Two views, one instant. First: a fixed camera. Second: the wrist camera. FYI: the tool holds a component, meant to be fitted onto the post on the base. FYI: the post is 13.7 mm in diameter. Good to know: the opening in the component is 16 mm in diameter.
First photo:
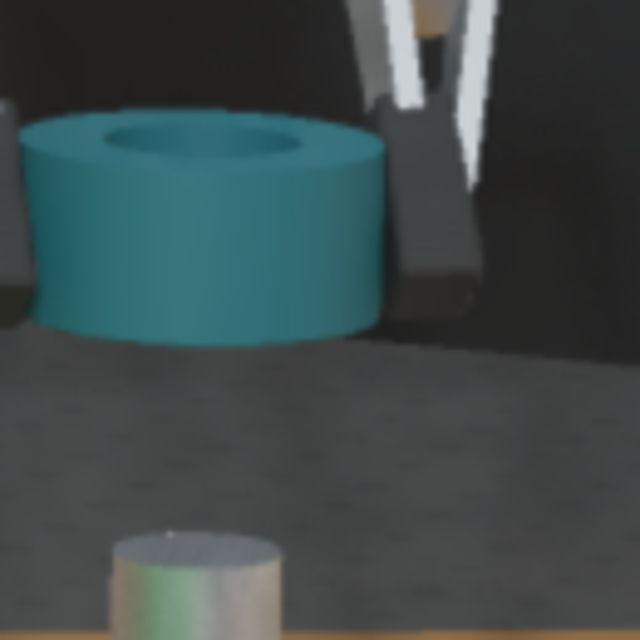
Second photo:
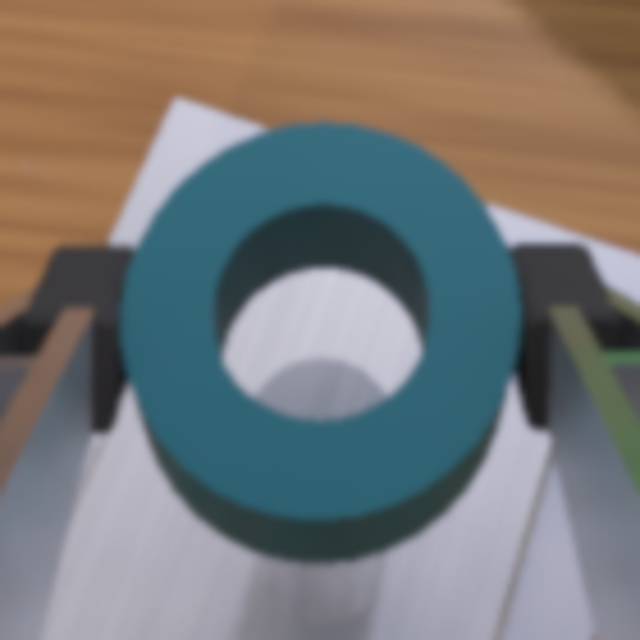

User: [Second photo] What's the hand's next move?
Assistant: It's lined up and straight, so guide it straight on.
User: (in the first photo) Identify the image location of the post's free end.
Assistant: [197, 550]
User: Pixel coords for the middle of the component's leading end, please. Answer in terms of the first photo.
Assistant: [198, 312]
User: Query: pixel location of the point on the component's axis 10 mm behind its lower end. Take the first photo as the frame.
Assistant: [200, 191]
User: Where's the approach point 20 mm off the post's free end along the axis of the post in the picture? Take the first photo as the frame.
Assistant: [202, 310]
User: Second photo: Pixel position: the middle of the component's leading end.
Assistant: [322, 367]
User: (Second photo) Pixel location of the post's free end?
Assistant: [320, 435]
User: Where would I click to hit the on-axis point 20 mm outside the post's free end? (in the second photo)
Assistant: [318, 365]
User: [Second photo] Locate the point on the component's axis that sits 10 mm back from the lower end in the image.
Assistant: [322, 326]
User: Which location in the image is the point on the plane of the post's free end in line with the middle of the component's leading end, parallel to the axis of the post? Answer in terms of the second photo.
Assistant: [324, 437]
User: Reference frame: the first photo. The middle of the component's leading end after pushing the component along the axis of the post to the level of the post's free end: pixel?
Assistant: [192, 550]
